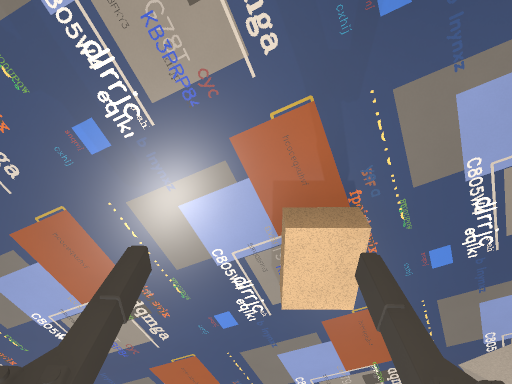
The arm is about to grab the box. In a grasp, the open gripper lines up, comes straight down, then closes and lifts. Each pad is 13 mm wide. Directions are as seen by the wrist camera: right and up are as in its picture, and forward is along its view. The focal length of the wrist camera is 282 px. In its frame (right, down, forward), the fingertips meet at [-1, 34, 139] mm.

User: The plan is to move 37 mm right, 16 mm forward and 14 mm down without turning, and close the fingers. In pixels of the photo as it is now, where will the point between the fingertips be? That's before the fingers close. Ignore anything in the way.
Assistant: [321, 279]

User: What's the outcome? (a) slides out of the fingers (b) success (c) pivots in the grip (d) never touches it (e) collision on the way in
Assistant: d

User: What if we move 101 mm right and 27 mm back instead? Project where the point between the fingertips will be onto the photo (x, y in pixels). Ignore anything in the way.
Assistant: [507, 278]

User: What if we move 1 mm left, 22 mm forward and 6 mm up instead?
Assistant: [251, 242]

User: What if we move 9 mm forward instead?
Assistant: [253, 257]

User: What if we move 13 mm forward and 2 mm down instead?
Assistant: [253, 258]
